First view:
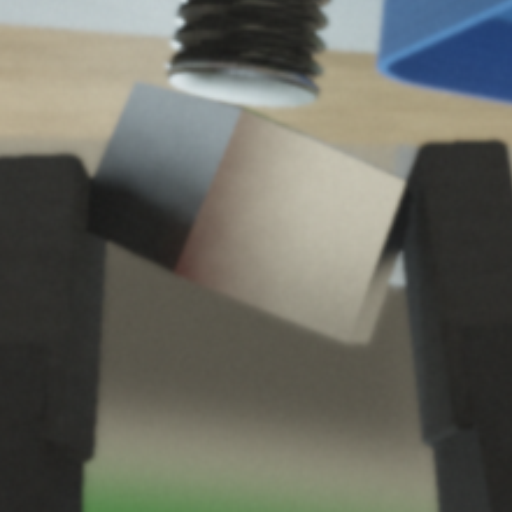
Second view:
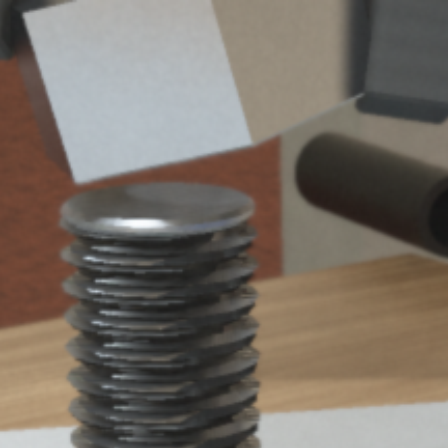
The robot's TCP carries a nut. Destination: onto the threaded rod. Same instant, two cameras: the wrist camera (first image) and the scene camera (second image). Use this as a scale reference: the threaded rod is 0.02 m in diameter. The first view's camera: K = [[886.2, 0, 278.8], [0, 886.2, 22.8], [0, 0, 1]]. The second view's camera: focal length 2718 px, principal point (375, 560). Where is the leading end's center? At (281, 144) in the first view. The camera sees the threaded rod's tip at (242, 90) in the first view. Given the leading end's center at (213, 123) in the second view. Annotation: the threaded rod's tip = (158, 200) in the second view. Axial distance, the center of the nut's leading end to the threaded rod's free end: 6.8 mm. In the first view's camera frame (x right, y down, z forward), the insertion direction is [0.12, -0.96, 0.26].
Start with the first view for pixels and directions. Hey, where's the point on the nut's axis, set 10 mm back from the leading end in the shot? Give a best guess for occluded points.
(248, 226)
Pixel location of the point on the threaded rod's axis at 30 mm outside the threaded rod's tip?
(208, 344)
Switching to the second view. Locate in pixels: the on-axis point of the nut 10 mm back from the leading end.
(185, 26)
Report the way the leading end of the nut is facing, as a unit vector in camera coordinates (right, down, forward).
[0.26, 0.91, 0.34]
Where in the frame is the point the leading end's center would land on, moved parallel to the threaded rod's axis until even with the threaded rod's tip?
(215, 190)
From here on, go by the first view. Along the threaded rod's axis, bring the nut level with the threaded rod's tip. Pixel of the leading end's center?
(288, 88)
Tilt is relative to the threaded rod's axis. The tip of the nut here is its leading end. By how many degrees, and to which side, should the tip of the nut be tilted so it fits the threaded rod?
15° to the left
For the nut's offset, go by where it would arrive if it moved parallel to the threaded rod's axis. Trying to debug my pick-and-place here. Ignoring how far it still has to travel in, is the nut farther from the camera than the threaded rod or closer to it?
Closer
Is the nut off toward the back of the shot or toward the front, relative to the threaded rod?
Toward the front
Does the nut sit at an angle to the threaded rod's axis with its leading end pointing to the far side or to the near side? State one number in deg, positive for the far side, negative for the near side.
-1
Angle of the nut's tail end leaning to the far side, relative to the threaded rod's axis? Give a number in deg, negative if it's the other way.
1
